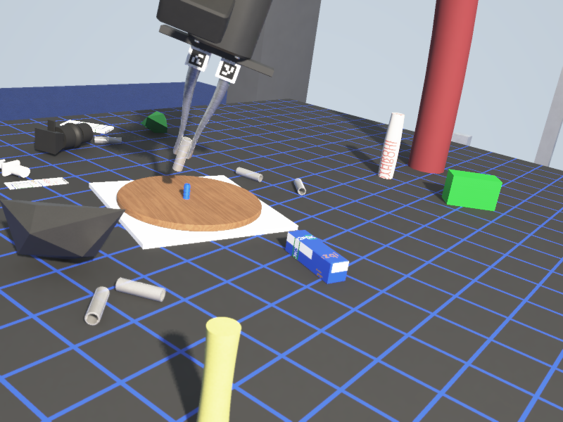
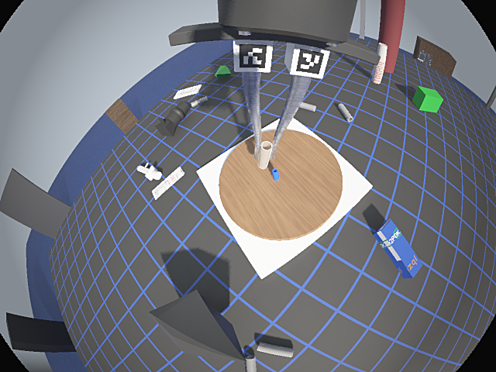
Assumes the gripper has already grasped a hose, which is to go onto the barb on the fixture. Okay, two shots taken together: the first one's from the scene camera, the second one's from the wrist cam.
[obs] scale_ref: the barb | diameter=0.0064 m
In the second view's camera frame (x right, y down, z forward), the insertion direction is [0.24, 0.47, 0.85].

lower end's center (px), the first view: (177, 169)
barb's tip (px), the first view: (187, 184)
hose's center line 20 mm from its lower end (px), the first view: (183, 150)
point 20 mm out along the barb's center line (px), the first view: (189, 163)
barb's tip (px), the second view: (275, 170)
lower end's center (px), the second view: (262, 164)
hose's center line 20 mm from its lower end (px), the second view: (265, 153)
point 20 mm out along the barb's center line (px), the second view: (272, 158)
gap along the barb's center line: 13.1 mm
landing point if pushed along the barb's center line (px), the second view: (264, 172)
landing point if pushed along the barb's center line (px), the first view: (176, 183)
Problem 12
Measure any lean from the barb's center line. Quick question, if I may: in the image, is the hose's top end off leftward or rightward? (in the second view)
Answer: It is off 12.9° rightward.
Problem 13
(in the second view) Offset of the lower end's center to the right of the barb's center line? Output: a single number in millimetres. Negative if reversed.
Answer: -10.2
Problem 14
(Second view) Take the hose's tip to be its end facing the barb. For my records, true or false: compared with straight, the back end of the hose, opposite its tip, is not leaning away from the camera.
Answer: True
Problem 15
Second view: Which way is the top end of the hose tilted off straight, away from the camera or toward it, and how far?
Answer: Toward the camera, 9.8 degrees
